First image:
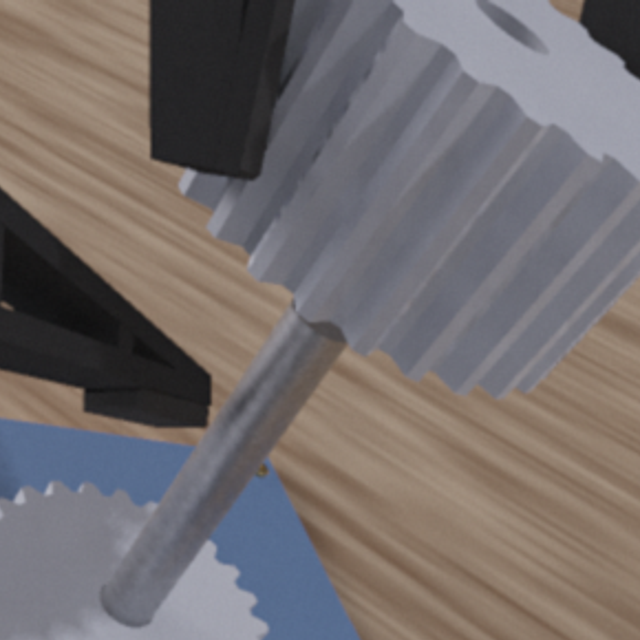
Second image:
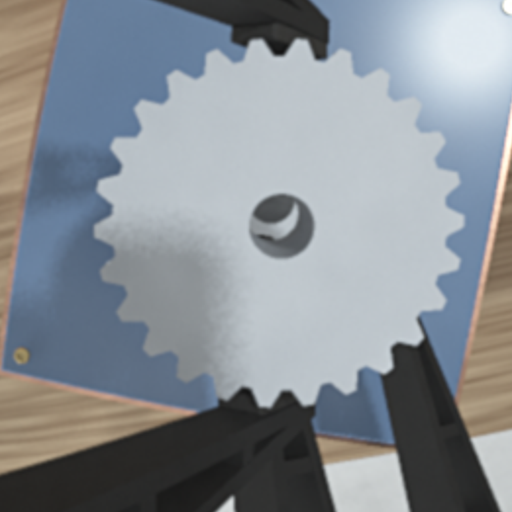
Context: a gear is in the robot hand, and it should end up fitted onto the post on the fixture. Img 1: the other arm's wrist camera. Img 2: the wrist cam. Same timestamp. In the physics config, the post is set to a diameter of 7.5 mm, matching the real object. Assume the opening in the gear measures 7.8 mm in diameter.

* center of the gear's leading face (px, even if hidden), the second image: (271, 213)
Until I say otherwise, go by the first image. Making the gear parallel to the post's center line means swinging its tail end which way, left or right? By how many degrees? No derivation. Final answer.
1 degree left
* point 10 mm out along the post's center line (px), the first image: (376, 240)
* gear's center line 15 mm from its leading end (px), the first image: (462, 98)
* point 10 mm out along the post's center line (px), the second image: (272, 201)
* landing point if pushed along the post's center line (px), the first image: (311, 316)
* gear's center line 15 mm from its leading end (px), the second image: (278, 221)
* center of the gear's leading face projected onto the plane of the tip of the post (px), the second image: (270, 210)
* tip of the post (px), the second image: (271, 200)
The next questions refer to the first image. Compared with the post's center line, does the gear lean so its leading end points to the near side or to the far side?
far side
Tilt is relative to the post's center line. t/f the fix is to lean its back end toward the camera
false
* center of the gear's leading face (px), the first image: (367, 233)
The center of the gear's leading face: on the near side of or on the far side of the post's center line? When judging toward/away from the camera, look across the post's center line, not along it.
near side
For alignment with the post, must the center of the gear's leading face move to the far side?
yes
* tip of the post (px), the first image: (322, 318)
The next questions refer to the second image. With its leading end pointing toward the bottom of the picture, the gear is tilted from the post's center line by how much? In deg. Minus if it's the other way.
-2
